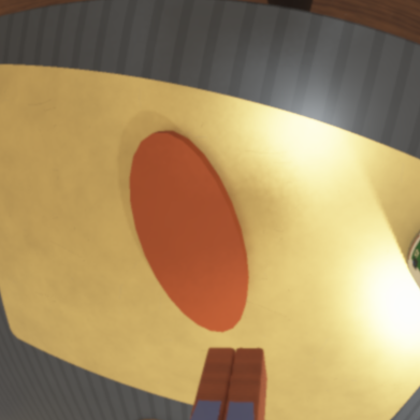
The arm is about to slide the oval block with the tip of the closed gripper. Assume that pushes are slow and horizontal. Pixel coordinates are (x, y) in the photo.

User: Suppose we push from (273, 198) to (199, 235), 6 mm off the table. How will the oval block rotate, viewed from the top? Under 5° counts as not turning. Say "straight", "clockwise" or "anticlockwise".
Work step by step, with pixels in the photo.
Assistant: In the photo, it goes mostly left.
The center of mass is at (190, 241).
The push's line passes through the center of mass.
Pushing left, through the center of mass, slides it with almost no turn.
Answer: straight
